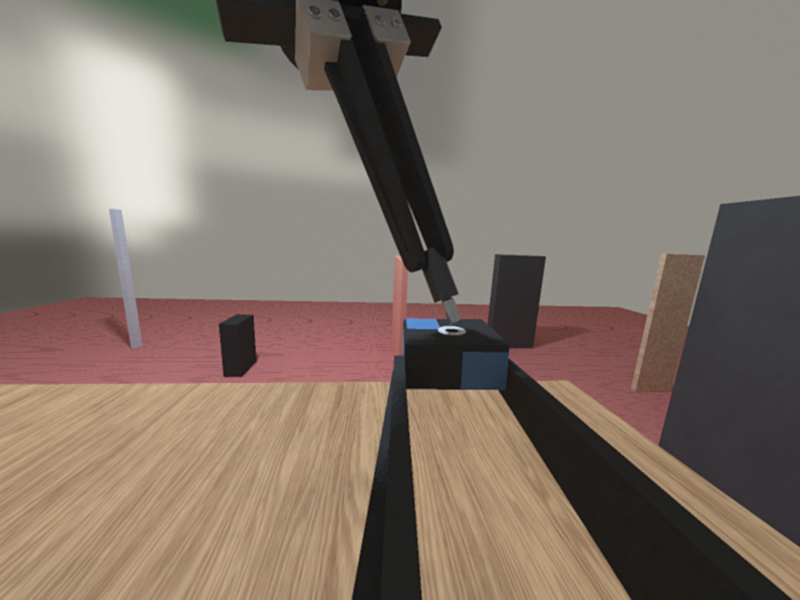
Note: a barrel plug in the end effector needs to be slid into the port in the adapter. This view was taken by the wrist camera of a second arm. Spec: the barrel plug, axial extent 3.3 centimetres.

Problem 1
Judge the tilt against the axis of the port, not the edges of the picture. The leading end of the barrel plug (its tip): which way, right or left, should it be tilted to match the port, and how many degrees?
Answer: Left, 23°
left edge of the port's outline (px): (444, 330)
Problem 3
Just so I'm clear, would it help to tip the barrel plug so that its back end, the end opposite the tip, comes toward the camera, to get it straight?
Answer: Yes
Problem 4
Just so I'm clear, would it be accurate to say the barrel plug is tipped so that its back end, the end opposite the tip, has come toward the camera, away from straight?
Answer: No
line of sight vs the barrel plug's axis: 85°
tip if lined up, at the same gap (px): (452, 324)
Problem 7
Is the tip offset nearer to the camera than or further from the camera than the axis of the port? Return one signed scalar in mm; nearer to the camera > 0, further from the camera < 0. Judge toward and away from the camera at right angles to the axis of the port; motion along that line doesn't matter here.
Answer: -1.2
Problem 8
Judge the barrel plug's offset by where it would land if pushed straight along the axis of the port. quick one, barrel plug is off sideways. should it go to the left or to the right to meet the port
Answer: to the left
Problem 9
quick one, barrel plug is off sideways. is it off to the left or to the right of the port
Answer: to the right
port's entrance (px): (451, 330)
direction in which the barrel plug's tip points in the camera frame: [0.34, 0.94, -0.07]
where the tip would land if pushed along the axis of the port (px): (455, 329)
